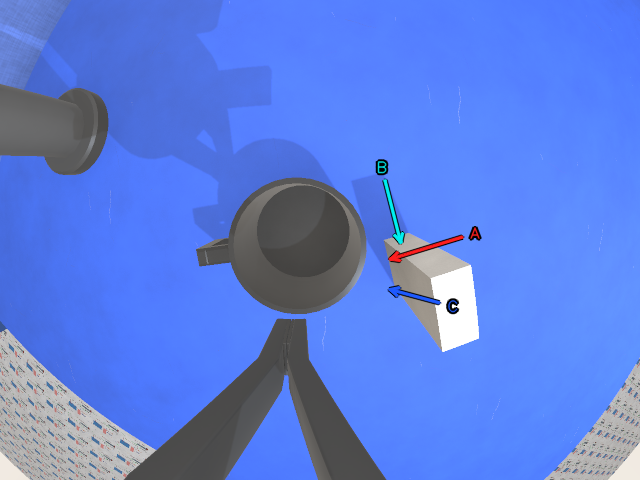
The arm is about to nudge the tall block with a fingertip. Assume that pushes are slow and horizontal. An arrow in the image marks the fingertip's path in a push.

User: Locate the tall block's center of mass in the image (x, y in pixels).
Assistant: (423, 279)
